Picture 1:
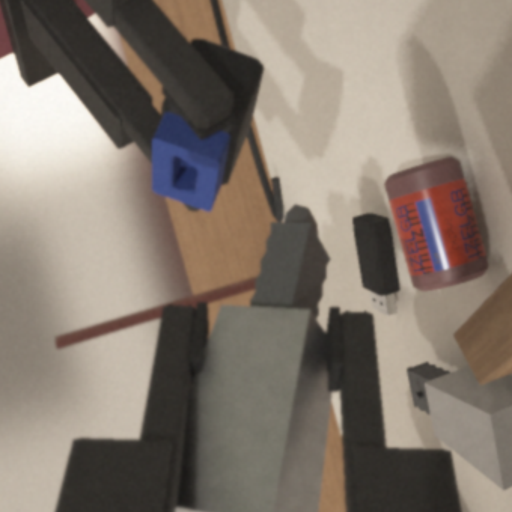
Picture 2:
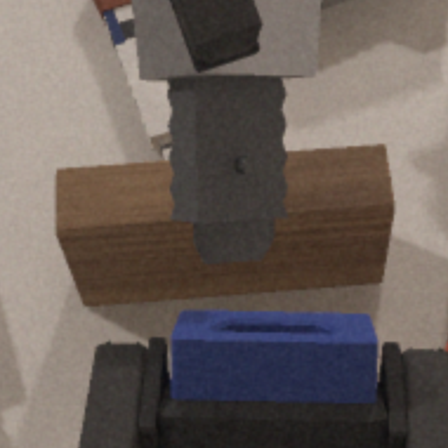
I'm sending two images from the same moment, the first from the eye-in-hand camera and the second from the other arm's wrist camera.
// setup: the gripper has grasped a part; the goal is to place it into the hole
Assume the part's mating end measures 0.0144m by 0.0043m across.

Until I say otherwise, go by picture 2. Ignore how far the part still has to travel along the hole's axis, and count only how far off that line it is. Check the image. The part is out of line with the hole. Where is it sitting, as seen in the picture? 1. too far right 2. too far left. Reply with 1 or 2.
2
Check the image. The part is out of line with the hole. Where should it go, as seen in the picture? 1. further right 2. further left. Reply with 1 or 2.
1
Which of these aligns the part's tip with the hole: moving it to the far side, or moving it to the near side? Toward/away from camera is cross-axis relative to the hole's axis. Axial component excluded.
near side
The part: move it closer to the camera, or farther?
Closer
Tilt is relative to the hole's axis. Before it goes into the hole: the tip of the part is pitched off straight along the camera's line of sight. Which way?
Toward the lens
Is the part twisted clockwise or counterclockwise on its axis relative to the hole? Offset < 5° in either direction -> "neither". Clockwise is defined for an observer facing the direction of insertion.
counterclockwise
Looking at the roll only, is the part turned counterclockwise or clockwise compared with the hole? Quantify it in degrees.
counterclockwise, 30.2°
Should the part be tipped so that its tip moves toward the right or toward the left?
Its tip should move toward the left.
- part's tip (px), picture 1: (307, 216)
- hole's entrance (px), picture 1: (183, 177)
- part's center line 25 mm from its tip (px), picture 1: (284, 312)
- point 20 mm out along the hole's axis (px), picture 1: (154, 247)
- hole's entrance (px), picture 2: (274, 325)
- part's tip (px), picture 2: (230, 261)
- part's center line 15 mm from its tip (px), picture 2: (228, 167)
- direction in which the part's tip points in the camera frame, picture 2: [0.01, 0.99, 0.14]
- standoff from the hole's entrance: 3 mm
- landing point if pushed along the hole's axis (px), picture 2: (229, 277)
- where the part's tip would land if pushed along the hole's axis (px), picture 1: (310, 207)
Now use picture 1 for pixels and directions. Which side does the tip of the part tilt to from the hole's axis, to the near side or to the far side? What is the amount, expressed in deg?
far side, 2.3°
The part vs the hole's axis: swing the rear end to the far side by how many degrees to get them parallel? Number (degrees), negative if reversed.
2.3
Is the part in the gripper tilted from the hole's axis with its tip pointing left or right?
left
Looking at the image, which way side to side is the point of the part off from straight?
Left
